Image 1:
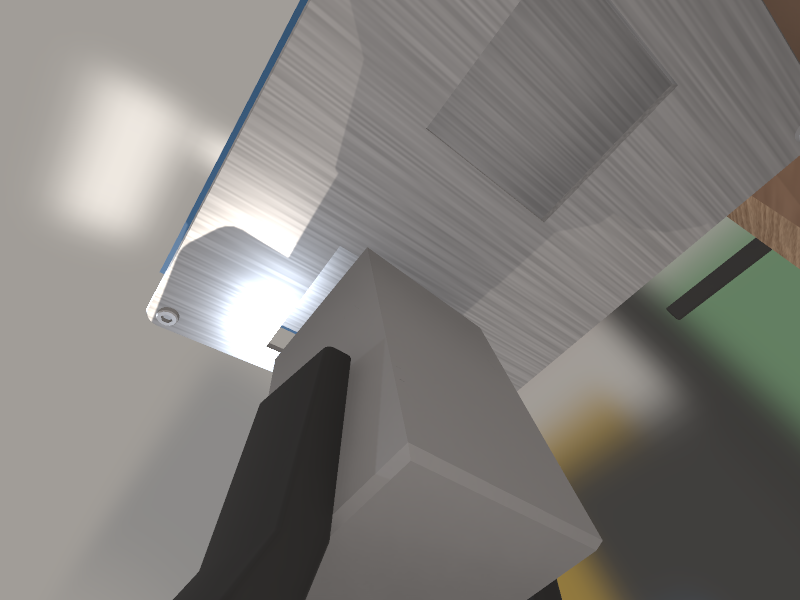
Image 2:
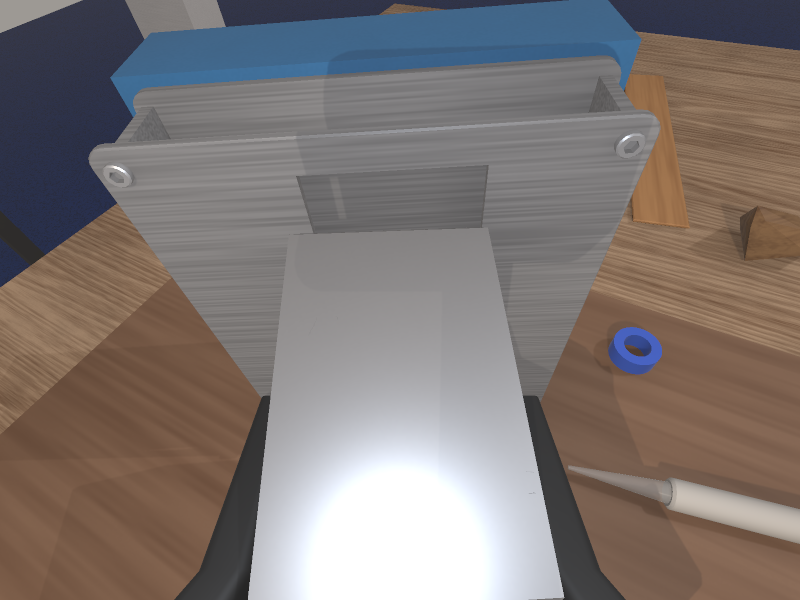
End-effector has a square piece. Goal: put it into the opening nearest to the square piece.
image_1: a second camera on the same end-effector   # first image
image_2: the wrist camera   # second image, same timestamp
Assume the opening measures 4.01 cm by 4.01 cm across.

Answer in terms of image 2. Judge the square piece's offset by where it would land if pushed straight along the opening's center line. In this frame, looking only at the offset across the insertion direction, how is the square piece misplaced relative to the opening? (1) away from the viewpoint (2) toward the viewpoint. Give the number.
1
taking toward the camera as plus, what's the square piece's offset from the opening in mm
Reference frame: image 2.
-5.4 mm
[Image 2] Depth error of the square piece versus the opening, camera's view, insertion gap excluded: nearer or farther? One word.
farther
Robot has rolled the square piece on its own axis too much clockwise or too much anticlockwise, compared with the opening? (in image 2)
clockwise
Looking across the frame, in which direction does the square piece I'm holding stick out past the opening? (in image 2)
To the left.
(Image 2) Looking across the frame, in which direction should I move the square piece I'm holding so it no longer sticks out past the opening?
To the right.
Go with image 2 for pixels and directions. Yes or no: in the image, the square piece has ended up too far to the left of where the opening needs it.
Yes
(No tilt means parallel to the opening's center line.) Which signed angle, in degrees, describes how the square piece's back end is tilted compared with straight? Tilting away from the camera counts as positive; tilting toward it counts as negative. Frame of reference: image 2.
+7°
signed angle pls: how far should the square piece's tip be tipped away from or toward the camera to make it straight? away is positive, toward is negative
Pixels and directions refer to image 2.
+7°
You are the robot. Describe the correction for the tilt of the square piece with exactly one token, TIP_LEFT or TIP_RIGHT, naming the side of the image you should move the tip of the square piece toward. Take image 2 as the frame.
TIP_RIGHT
